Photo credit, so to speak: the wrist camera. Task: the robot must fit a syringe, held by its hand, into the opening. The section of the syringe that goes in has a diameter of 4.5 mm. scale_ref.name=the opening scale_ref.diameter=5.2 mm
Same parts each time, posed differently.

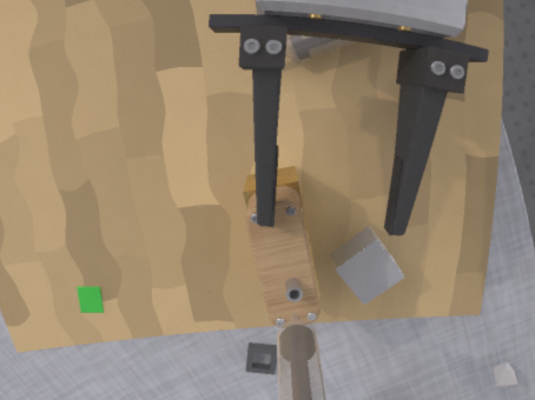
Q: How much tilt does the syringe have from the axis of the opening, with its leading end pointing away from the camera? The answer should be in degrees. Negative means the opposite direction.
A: +1.2

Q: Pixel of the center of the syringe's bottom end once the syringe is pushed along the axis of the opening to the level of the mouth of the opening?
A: (294, 306)

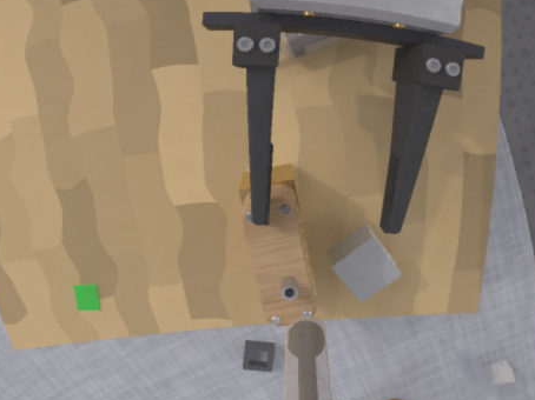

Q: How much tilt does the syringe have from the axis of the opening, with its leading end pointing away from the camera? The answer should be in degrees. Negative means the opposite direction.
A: -0.2

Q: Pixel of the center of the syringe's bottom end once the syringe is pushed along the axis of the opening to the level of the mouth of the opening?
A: (303, 301)
